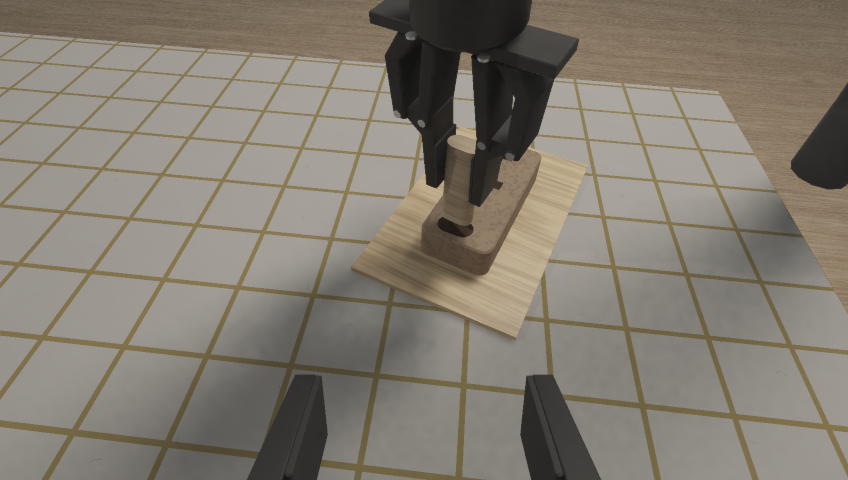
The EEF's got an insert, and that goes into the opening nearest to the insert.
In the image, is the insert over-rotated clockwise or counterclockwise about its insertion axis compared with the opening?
clockwise
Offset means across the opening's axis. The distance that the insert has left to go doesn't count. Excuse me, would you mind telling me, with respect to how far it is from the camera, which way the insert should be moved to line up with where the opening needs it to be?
Nearer the camera
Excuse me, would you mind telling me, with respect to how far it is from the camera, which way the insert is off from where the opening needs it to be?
Too far from the camera
